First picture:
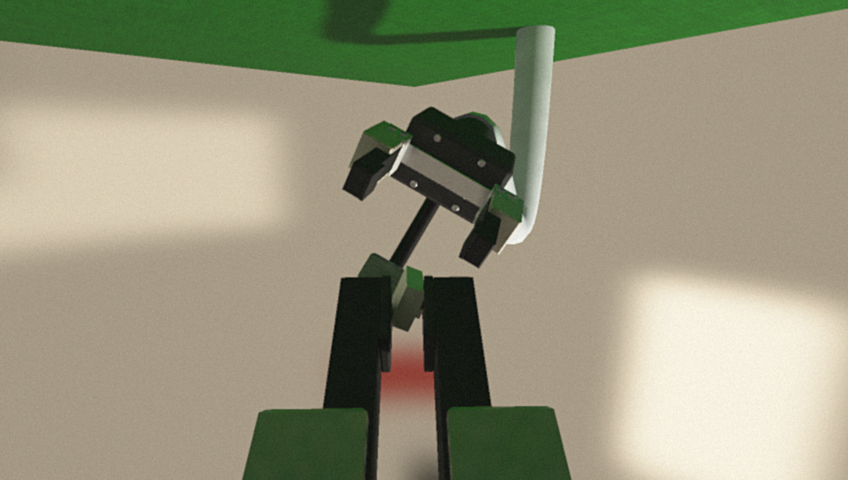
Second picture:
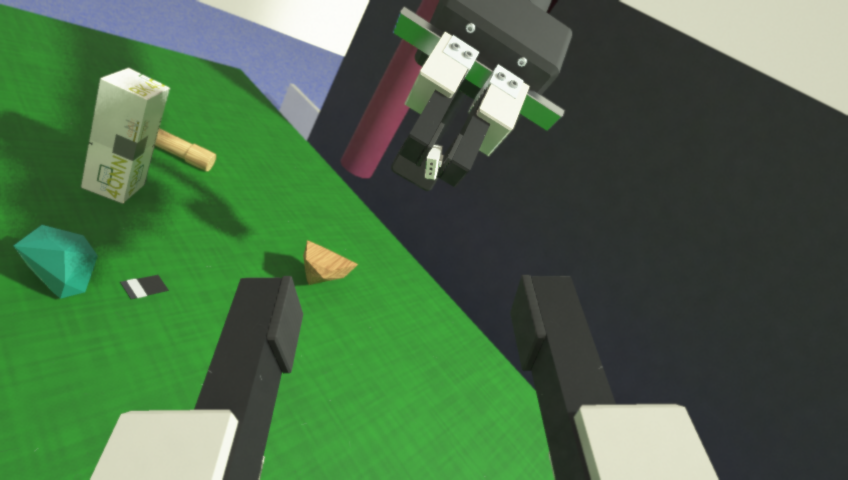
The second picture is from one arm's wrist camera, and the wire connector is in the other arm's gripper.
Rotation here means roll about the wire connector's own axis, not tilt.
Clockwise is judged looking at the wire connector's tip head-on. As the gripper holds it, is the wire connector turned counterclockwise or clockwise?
counterclockwise
